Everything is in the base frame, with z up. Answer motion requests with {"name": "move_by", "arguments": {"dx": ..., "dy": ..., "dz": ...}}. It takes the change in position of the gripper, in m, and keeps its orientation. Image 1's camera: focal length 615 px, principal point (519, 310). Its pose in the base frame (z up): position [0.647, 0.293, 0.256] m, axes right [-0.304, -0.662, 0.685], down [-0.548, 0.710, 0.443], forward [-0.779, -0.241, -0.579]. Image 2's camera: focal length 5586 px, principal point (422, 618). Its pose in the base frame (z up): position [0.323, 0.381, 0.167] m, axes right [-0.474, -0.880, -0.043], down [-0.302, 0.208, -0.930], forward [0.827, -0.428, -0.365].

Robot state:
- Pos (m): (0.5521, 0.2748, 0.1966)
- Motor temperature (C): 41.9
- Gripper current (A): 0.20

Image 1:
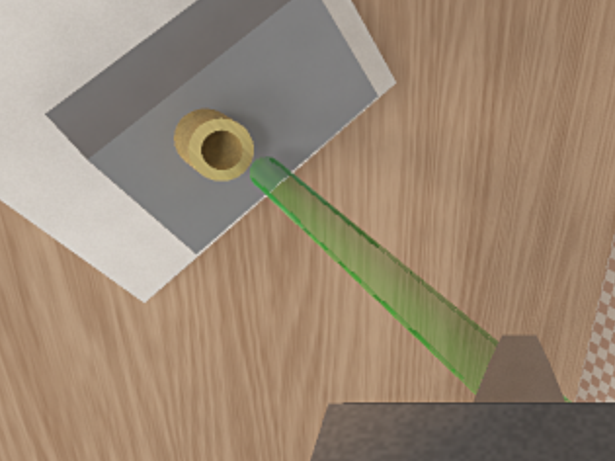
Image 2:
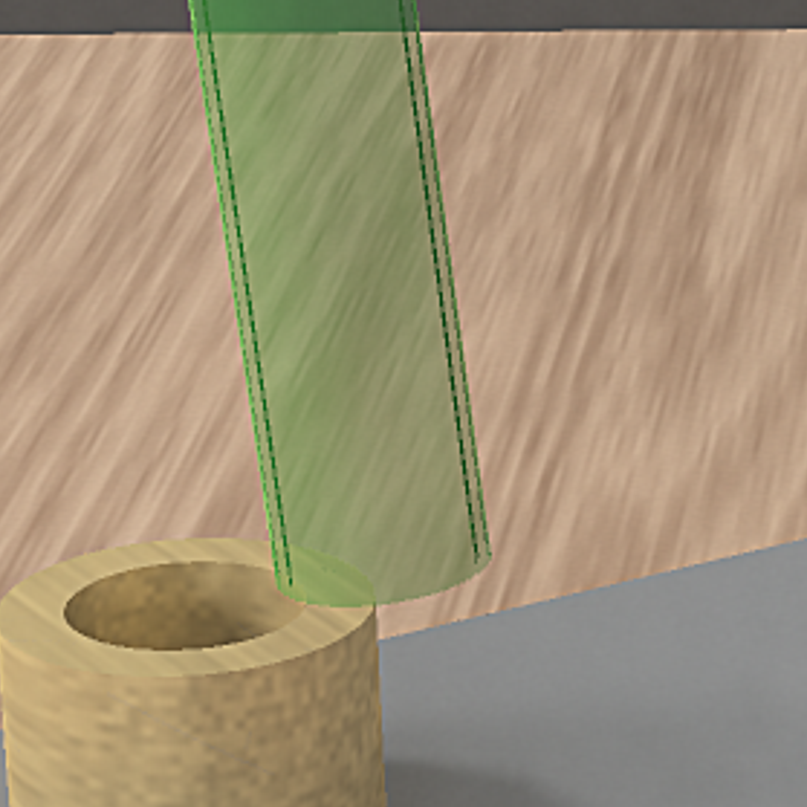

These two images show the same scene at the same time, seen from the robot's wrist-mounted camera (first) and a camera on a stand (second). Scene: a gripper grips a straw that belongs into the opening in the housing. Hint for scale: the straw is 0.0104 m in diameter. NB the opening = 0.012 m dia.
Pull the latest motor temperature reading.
41.9 C
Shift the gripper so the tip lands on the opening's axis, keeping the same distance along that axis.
{"name": "move_by", "arguments": {"dx": 0.0119, "dy": 0.0050, "dz": 0.0000}}
